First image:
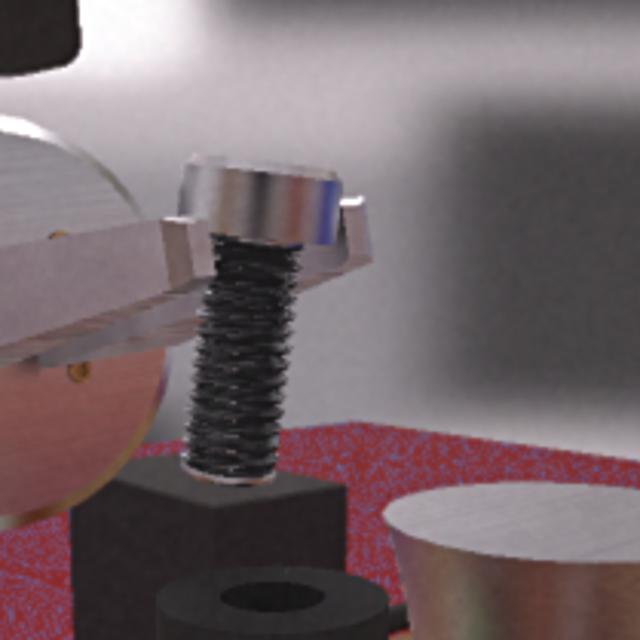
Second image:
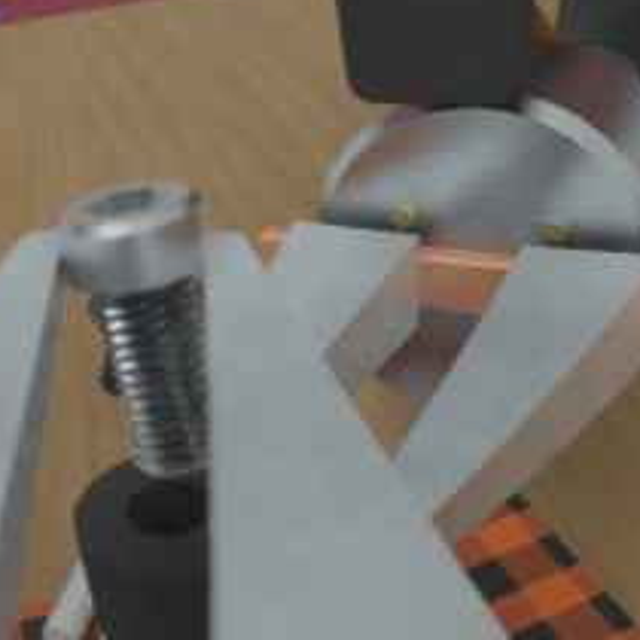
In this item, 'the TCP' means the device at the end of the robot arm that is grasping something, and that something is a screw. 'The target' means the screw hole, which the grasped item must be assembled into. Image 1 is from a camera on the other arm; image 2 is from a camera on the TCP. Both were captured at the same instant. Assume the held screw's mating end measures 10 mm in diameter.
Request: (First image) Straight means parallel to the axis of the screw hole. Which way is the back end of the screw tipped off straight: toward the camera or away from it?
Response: The back end is tipped toward the camera.
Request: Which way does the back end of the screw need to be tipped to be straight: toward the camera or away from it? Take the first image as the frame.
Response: The back end needs to be tipped away from the camera.
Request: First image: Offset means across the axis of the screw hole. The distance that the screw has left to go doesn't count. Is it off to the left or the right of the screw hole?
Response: left
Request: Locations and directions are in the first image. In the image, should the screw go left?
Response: No
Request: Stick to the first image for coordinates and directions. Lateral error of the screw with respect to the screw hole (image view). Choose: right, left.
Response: Left
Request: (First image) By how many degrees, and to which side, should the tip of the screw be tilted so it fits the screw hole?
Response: 7° to the right
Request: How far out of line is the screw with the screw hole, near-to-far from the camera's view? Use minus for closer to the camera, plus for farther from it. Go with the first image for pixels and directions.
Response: +3 mm
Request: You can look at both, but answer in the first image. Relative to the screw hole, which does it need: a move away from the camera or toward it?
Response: toward
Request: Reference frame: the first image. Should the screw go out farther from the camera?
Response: No
